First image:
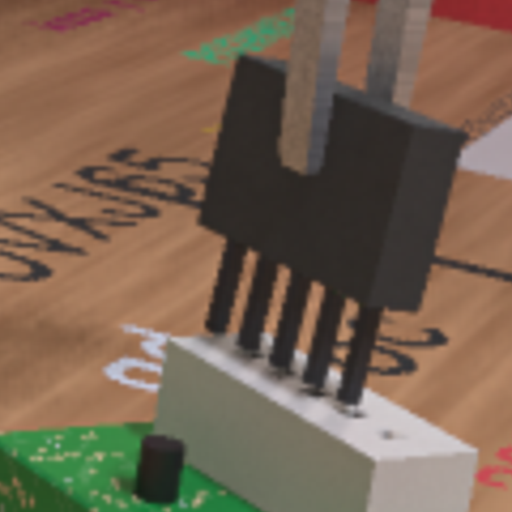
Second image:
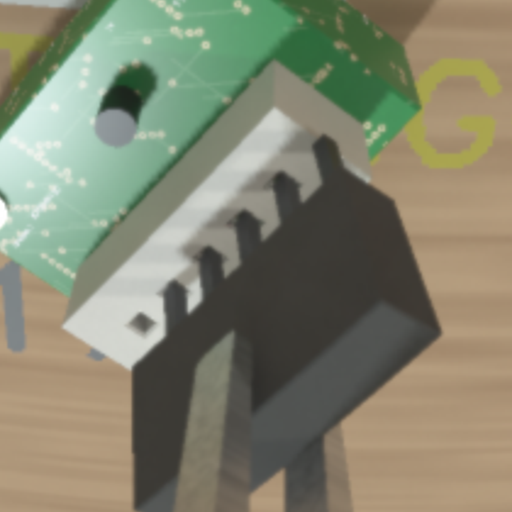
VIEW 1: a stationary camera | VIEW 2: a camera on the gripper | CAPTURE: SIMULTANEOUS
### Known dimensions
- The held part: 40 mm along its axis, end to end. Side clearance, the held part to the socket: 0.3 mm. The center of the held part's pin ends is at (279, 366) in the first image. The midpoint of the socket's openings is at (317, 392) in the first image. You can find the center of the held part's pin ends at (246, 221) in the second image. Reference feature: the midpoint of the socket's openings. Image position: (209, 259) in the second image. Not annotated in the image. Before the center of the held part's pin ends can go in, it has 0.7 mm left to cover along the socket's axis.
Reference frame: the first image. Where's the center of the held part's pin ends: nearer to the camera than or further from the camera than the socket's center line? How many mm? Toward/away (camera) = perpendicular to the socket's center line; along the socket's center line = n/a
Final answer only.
further, 6.6 mm
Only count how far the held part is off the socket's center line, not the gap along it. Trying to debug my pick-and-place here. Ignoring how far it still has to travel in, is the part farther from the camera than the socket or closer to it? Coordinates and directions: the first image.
Farther
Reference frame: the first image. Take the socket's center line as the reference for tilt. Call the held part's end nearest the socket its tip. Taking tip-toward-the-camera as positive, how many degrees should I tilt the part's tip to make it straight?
-5.4 degrees
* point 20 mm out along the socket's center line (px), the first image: (340, 252)
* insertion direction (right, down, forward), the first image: [-0.14, 0.95, 0.27]
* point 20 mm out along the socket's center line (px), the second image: (201, 349)
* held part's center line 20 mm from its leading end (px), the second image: (261, 317)
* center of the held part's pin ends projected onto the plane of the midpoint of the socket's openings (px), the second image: (246, 218)
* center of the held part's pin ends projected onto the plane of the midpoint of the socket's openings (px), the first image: (278, 371)
